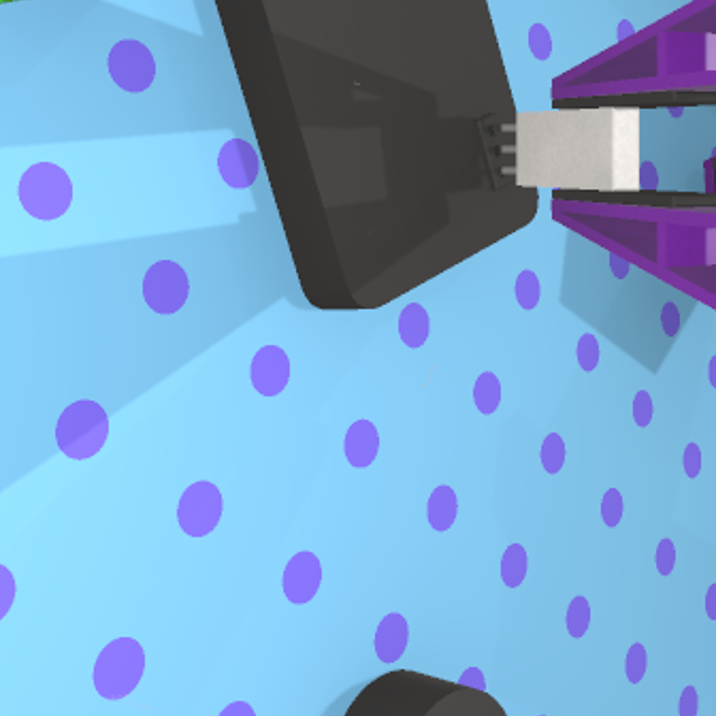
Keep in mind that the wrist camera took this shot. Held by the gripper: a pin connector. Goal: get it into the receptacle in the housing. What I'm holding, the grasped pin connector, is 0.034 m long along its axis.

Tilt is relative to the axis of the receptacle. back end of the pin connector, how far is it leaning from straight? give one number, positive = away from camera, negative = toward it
-21°
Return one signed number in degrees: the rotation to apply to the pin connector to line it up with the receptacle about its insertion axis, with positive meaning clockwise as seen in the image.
-17
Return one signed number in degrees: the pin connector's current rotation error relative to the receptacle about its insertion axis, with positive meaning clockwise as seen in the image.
17
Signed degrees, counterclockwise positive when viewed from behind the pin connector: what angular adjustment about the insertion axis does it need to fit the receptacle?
+17
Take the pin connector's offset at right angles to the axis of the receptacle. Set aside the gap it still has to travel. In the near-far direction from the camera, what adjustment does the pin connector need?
Move it nearer the camera.
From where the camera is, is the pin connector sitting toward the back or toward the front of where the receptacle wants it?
back
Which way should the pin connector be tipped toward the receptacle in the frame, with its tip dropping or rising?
dropping
